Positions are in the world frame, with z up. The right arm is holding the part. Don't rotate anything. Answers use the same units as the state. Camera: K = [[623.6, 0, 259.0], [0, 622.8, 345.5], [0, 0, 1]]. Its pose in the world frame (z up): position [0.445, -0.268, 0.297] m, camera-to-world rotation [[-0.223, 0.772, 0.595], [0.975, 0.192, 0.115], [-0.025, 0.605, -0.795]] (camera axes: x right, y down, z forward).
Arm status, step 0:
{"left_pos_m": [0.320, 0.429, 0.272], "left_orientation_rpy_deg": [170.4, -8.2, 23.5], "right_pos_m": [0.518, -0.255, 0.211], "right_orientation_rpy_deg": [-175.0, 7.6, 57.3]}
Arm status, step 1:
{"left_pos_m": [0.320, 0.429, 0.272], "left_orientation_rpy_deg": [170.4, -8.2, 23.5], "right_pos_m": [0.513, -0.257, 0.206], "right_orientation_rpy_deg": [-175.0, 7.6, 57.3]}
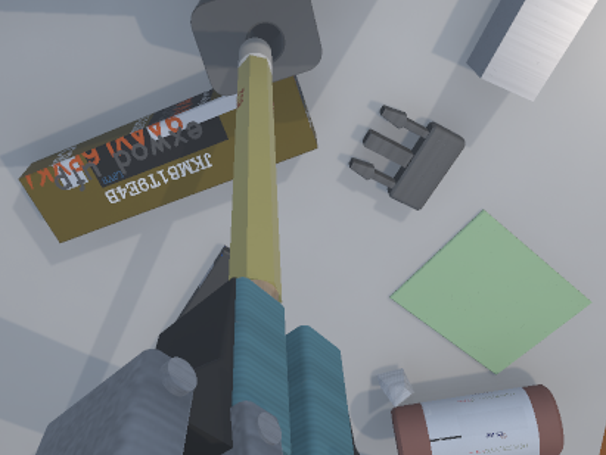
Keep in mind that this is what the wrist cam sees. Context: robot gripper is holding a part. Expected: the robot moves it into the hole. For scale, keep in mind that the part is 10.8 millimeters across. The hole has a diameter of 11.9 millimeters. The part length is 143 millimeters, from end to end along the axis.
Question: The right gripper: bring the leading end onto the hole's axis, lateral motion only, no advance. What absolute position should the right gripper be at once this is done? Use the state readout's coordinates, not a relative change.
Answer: [0.510, -0.254, 0.206]
